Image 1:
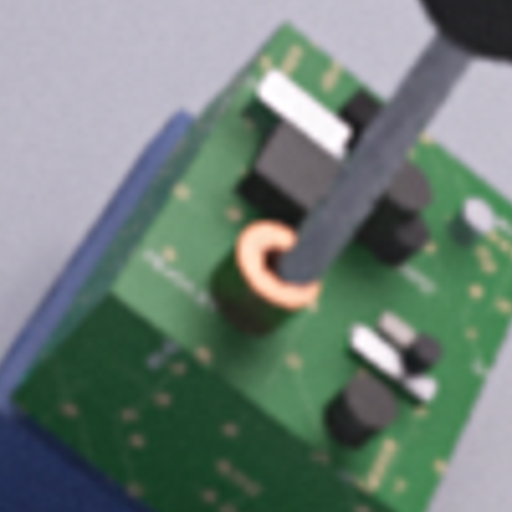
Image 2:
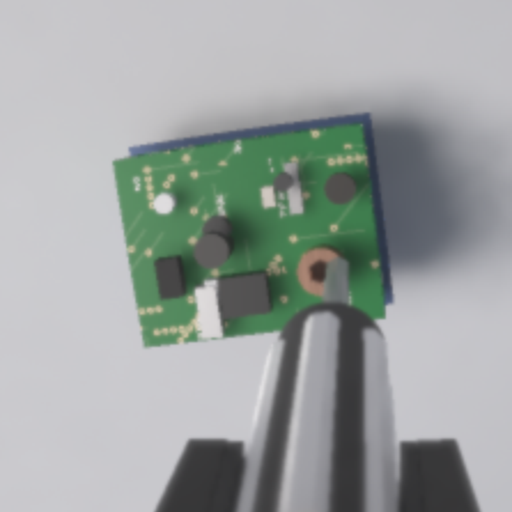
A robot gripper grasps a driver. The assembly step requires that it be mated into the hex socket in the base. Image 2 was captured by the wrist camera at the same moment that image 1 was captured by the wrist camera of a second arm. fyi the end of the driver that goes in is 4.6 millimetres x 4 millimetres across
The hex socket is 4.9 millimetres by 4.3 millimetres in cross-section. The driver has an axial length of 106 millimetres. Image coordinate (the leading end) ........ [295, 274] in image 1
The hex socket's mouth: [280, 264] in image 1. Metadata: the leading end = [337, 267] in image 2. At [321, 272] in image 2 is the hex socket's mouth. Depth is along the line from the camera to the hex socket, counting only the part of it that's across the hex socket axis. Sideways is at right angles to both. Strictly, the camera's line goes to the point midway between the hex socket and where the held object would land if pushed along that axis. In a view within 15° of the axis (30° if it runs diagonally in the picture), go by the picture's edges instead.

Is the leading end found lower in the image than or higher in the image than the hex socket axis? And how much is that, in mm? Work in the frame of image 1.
lower, 1.8 mm

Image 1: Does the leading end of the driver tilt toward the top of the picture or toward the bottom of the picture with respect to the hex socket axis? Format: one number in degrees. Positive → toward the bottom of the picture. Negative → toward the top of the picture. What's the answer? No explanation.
8

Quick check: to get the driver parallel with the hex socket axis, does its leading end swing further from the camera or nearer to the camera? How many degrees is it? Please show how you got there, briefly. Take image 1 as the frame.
If it were straight, the driver would be seen about 48° from end-on
It's seen about 47° from end-on
Its rear end leans 48 - 47 = 1° nearer to the camera, so its leading end points further from the camera
Answer: nearer, 1 degree

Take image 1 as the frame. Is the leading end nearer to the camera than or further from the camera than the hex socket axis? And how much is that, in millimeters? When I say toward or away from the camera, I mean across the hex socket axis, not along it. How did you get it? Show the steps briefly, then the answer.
Leading end at [295, 274], hex socket at [280, 264]
Gap along the axis ≈ 3.5 mm
Pushed straight in, it lands at [277, 292]
Its miss has a component of 21.6 px nearer to the camera
Scale that way ≈ 6.54 px/mm
Offset = 21.6 / 6.54 = 3.3 mm
Answer: nearer, 3.3 mm
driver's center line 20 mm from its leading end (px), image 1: [381, 151]
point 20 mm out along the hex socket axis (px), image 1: [386, 159]
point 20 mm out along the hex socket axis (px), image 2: [315, 292]
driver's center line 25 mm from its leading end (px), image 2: [334, 312]
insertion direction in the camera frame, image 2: [0.01, -0.25, 0.97]
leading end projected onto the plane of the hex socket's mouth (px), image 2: [338, 264]

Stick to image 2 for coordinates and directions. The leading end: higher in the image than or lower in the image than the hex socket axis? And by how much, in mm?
higher, 1.6 mm

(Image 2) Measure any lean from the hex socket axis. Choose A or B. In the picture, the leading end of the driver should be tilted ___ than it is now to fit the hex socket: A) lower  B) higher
A
